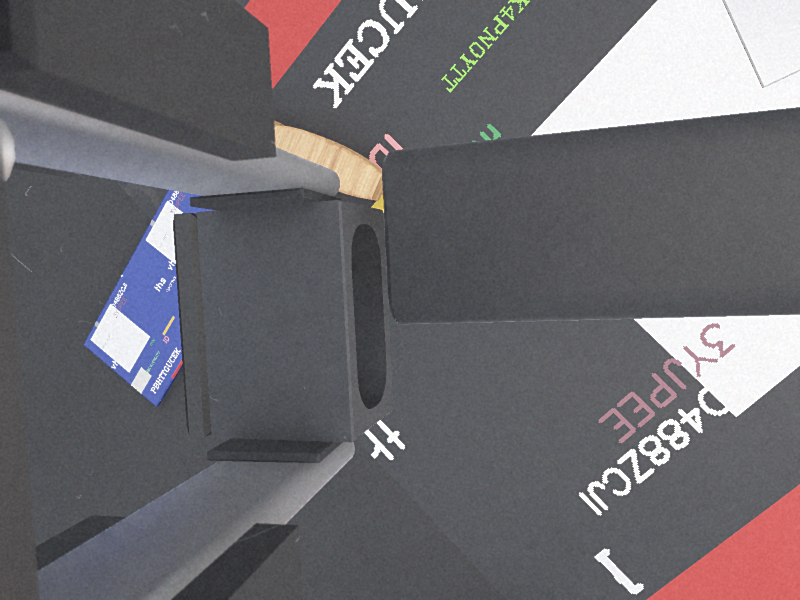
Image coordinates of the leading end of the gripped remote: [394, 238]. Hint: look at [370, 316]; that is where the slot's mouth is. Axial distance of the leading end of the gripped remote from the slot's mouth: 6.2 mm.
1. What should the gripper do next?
Shift the gripped remote 14 mm toward the bottom of the picture and 2 mm away from the viewer. Then slide it straight in.
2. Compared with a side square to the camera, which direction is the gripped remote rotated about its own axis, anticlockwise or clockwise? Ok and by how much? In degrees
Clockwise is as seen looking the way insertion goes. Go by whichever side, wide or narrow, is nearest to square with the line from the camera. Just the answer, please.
Clockwise, 3°
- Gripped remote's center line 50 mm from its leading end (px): [693, 219]
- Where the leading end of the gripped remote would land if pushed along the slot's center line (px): [363, 240]
